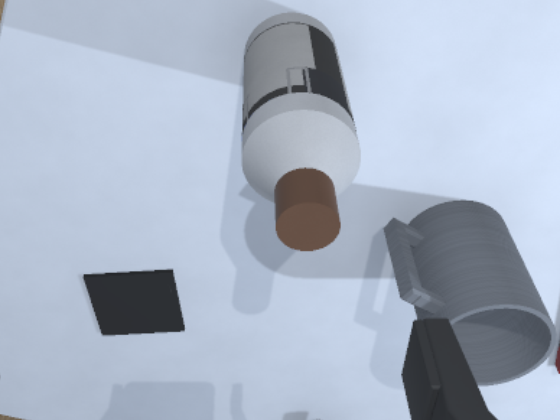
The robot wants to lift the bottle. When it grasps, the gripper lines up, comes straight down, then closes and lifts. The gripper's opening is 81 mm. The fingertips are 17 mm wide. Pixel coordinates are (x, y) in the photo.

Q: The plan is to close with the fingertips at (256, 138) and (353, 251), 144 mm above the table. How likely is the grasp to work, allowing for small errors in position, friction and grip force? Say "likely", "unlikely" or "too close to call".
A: likely
